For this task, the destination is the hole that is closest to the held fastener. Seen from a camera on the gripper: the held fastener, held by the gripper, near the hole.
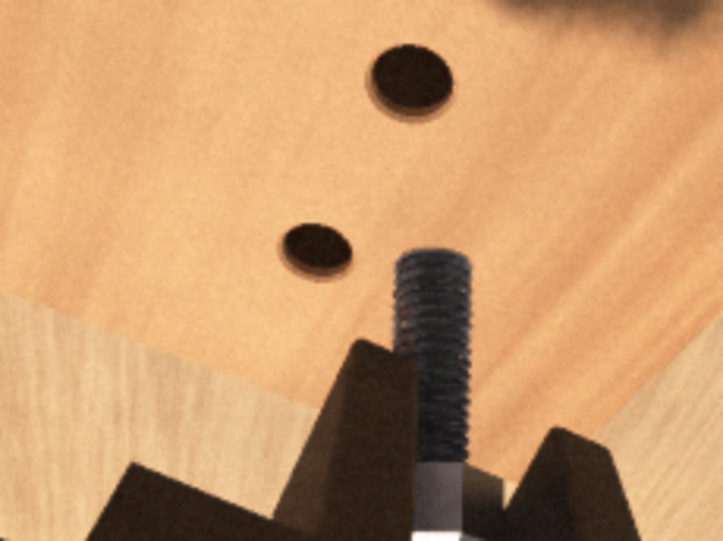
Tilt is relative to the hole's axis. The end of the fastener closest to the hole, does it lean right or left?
It leans left.
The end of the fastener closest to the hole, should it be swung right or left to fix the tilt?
It should be swung right.
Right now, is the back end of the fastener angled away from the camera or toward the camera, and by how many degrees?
Away from the camera, 21 degrees
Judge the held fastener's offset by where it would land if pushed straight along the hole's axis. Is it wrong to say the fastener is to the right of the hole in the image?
No
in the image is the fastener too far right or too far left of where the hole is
too far right
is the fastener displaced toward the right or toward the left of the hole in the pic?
toward the right
